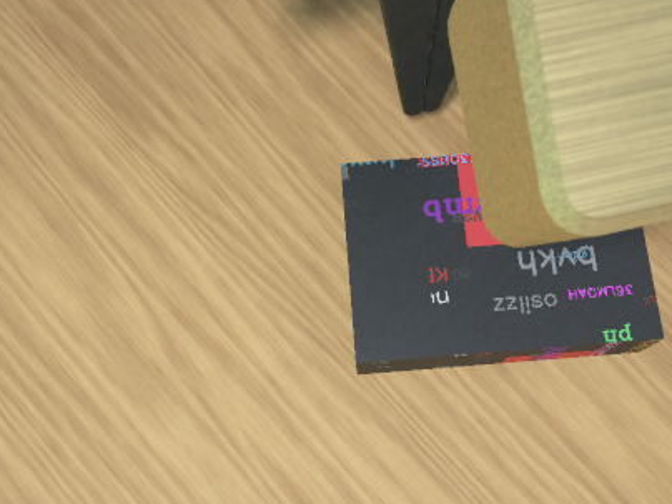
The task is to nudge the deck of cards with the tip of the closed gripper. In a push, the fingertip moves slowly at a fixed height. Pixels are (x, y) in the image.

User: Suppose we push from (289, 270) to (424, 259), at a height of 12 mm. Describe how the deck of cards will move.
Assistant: It slides along with almost no turn.
